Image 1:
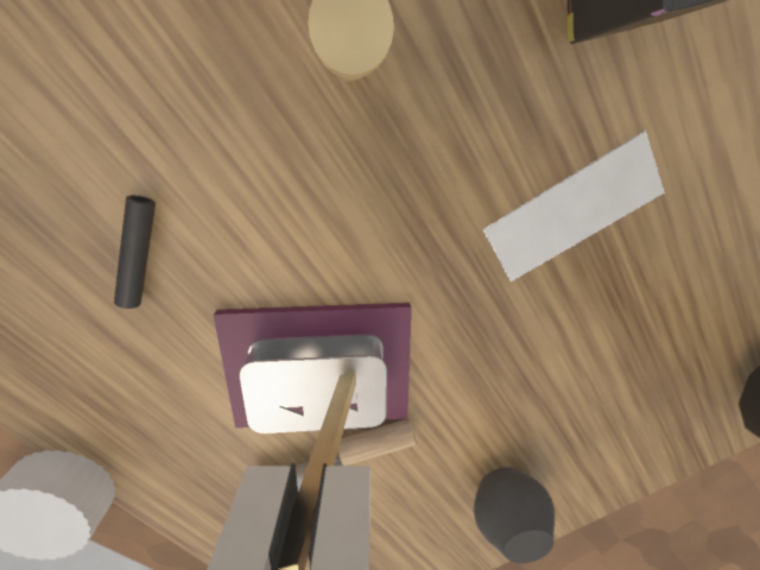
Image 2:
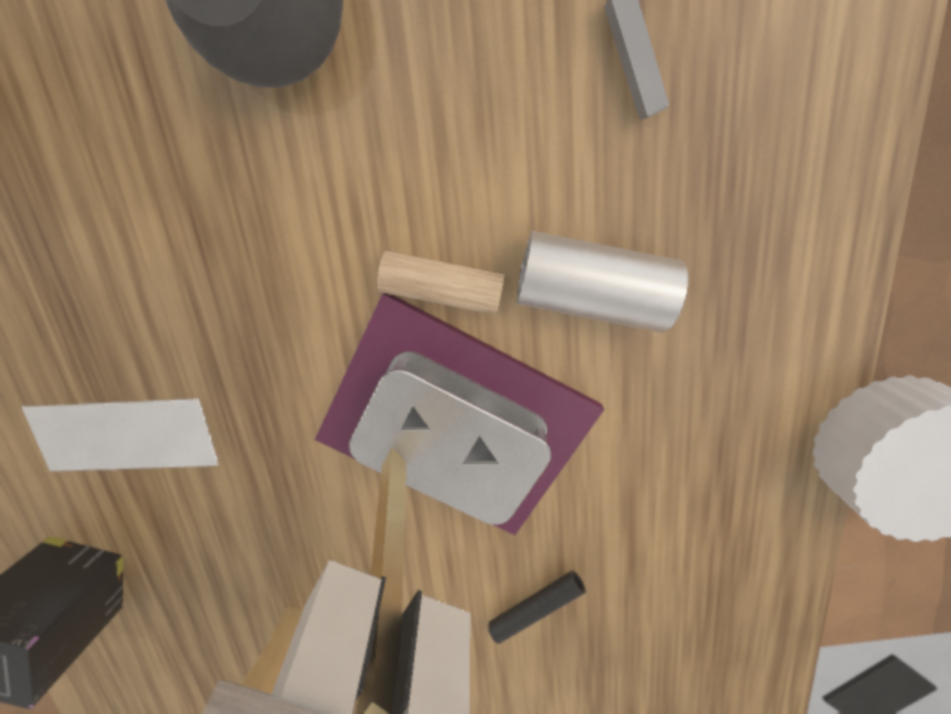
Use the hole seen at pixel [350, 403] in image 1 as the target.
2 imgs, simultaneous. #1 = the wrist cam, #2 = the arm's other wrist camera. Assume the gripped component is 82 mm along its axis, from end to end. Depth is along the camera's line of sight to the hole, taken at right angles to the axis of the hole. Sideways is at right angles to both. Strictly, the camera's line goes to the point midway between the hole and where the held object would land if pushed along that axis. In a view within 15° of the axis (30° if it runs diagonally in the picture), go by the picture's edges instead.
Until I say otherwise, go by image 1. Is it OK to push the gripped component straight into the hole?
No. Swing the gripped component's back end 11° to the right, pivoting on its tip. Move the gripped component 16.1 mm away from the viewer. Then push it straight in.
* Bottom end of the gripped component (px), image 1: (350, 376)
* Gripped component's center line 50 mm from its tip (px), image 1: (322, 468)
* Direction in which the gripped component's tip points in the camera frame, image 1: [0.12, -0.38, 0.92]
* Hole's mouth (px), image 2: (414, 422)
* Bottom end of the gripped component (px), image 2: (393, 458)
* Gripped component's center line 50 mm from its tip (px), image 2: (385, 578)
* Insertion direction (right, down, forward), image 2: [0.06, -0.34, 0.94]
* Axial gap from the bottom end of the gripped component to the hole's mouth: 1.1 mm
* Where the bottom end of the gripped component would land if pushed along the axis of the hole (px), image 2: (394, 456)
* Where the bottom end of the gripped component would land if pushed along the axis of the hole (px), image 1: (350, 374)

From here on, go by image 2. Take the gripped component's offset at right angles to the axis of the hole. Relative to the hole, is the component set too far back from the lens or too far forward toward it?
Too far back from the lens, 16.0 mm.

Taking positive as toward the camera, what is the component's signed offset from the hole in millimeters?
-16.0 mm
